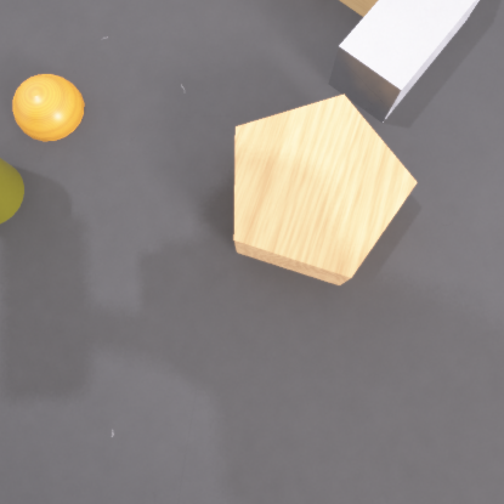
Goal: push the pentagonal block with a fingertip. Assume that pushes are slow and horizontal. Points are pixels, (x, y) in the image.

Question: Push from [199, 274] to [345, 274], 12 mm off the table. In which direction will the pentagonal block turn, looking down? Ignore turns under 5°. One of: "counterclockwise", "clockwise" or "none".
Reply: counterclockwise
